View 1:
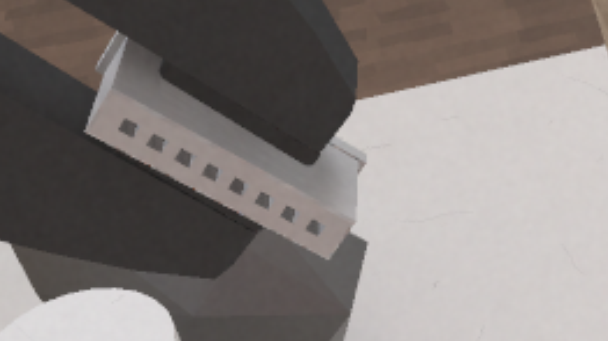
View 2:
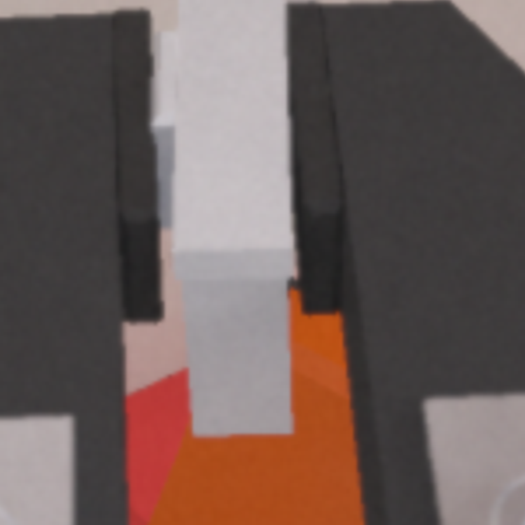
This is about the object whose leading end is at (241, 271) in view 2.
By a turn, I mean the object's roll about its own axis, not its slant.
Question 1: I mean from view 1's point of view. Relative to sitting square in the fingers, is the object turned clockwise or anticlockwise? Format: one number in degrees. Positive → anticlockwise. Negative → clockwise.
2.9
